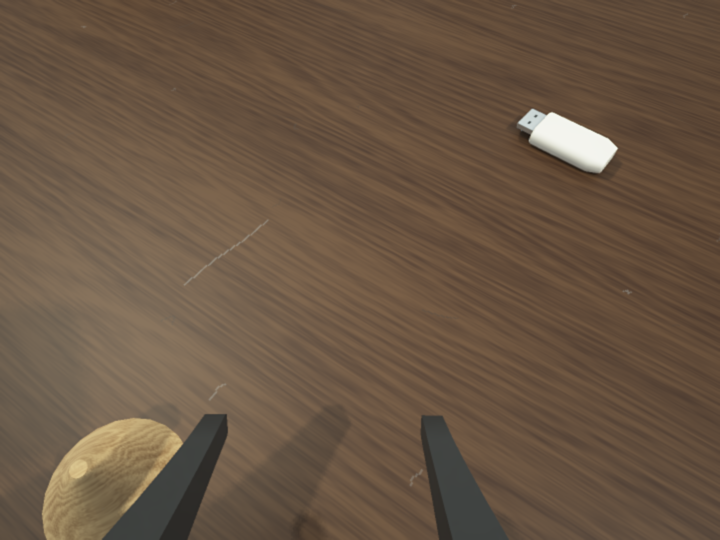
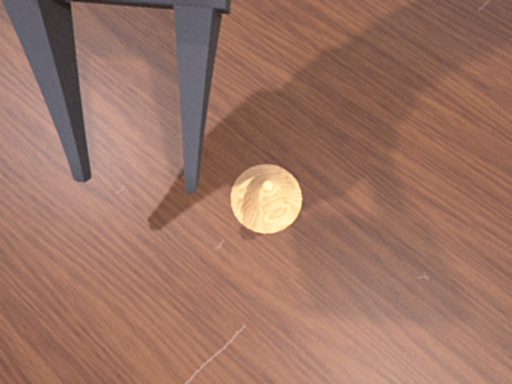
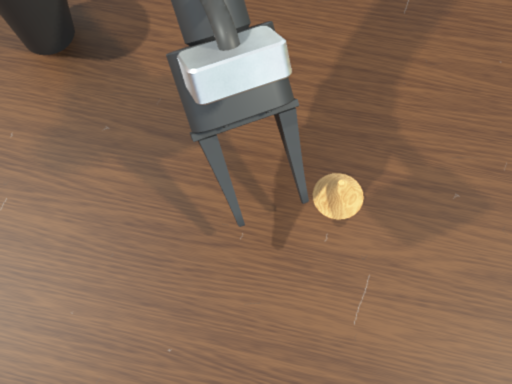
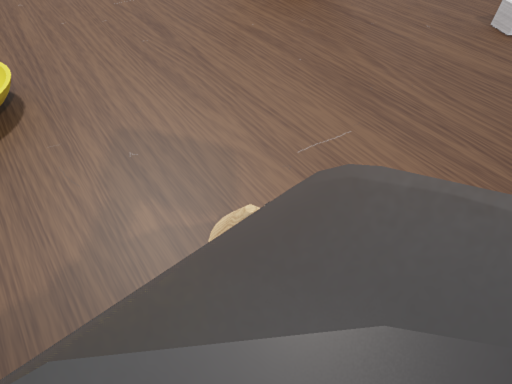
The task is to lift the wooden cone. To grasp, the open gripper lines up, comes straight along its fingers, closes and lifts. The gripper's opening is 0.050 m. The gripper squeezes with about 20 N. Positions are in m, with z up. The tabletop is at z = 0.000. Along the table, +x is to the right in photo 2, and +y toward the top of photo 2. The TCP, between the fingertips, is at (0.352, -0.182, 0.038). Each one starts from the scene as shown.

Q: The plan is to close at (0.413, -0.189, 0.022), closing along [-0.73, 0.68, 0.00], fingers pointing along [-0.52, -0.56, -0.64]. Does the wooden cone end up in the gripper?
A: No

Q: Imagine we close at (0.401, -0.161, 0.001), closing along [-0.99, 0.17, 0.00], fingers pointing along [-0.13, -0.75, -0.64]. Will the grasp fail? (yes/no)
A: yes

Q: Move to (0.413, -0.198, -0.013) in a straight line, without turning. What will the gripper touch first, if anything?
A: The wooden cone
